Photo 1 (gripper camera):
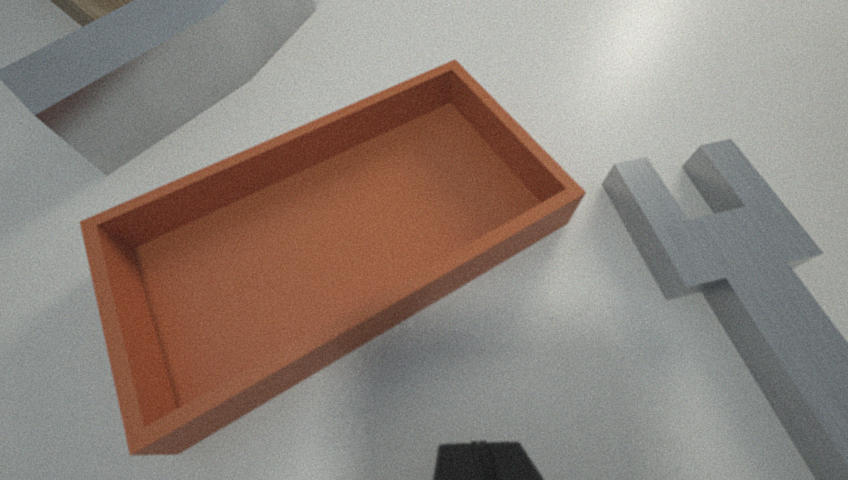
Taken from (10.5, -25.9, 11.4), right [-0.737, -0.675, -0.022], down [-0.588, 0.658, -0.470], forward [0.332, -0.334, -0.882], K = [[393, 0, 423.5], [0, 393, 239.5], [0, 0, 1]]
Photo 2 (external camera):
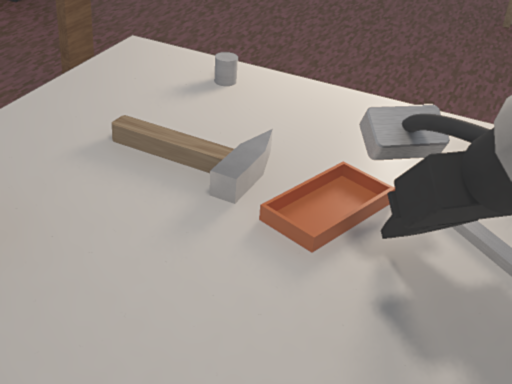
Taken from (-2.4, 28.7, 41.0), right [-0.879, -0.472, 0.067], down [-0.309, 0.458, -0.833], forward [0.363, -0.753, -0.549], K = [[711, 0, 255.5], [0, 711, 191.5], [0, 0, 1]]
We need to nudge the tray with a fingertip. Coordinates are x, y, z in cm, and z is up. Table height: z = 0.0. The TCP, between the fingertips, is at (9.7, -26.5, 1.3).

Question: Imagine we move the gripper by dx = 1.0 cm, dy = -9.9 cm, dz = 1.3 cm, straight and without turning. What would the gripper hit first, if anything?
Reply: Nothing

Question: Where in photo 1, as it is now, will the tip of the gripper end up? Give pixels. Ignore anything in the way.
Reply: (671, 139)

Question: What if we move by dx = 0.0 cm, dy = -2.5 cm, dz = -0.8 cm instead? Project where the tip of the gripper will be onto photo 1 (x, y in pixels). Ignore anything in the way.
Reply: (533, 375)

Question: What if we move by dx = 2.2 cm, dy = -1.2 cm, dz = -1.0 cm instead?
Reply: (441, 356)
